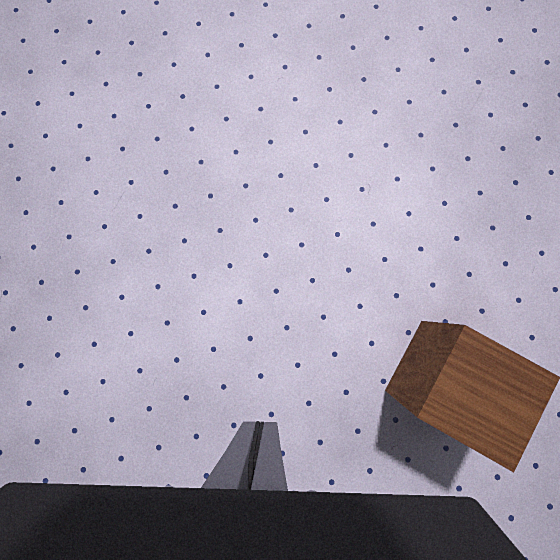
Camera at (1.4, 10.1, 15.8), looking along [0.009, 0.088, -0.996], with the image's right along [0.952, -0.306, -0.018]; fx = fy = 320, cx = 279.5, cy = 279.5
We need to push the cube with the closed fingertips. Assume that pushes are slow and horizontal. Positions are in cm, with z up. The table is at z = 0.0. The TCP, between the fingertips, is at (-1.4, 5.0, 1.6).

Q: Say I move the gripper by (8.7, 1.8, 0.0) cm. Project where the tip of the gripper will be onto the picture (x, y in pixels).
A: (437, 337)

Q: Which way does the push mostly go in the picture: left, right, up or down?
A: right

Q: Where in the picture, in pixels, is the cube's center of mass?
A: (460, 384)

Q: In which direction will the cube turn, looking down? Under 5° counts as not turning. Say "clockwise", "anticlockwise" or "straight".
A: clockwise

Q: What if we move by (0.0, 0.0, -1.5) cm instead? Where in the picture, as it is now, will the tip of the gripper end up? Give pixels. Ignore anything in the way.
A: (262, 427)

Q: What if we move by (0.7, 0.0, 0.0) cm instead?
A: (275, 435)
